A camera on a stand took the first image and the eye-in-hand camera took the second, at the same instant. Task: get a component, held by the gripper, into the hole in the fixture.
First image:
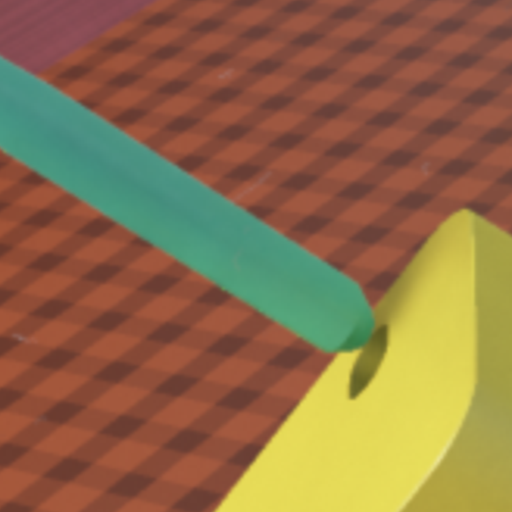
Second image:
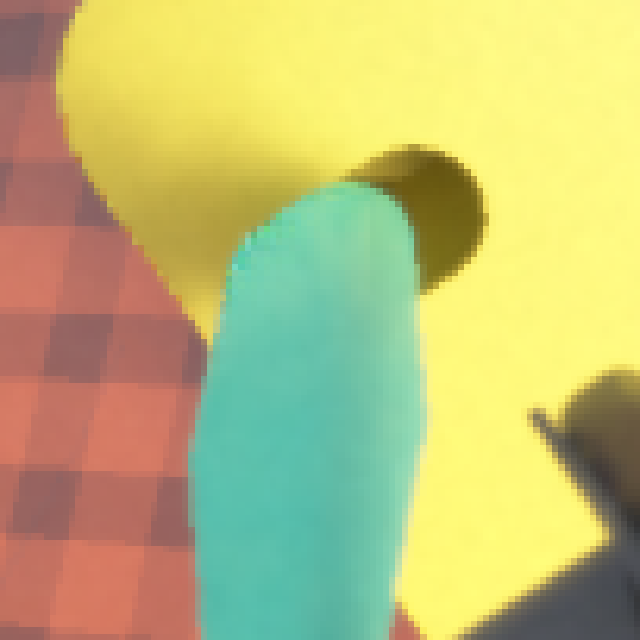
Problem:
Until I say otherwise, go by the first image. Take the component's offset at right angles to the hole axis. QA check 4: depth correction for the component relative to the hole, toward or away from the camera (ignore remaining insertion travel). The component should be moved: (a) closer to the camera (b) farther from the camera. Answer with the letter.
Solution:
a
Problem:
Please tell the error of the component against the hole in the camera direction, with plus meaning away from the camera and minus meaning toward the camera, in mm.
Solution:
+3.0 mm
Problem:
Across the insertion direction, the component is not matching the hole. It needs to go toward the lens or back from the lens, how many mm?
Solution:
Toward the lens, 3.0 mm.
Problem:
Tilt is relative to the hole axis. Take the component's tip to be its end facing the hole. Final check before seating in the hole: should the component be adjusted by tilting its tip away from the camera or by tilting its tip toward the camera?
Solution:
It should be adjusted by tilting its tip 8° toward the camera.
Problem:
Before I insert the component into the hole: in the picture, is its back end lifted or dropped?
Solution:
Lifted
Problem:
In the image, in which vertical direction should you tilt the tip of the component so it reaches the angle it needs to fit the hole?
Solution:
Up
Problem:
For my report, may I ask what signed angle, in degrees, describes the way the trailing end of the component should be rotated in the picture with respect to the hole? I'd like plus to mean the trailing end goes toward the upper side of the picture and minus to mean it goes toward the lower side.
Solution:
-2°
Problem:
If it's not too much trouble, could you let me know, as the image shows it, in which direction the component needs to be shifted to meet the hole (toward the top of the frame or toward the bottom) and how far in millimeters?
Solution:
Toward the bottom of the frame, 3.4 mm
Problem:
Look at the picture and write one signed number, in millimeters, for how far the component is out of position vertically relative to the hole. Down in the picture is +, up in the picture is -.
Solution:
-3.4 mm
